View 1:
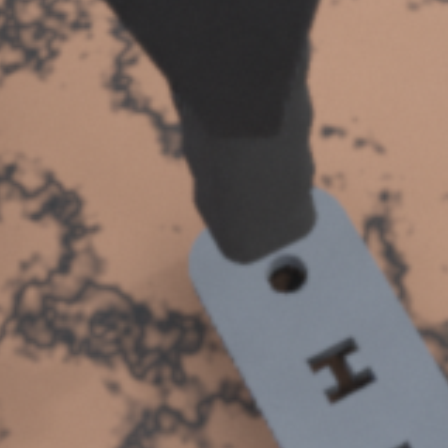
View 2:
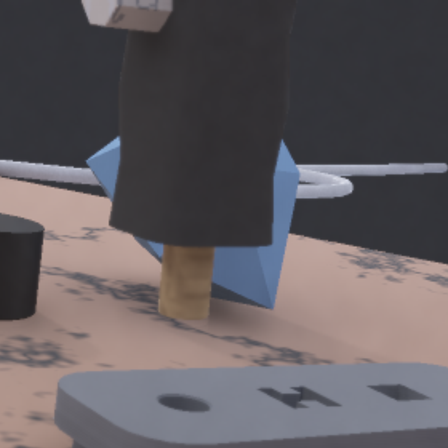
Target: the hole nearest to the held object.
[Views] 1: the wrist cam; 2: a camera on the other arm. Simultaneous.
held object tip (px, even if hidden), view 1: (257, 233)
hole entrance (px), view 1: (286, 273)
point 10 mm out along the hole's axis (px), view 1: (284, 248)
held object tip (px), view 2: (183, 314)
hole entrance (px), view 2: (184, 402)
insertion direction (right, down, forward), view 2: [-0.16, 0.93, 0.33]
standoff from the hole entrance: 10.7 mm
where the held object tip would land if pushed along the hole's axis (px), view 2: (168, 410)
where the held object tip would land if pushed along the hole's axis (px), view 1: (261, 260)
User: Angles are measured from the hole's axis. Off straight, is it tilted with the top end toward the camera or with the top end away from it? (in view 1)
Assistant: Top away
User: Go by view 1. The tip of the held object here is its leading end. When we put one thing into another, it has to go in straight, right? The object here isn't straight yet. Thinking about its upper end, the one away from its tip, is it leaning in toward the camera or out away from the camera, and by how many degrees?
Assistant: Out away from the camera, 3 degrees.
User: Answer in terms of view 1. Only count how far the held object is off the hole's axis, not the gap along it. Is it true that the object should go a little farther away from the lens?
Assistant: No
